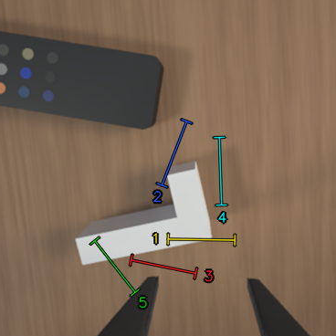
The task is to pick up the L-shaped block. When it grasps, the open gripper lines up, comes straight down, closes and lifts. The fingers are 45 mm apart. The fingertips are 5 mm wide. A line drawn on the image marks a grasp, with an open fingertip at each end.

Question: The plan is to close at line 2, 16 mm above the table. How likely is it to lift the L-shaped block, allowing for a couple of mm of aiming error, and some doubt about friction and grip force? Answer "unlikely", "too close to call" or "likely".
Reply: unlikely
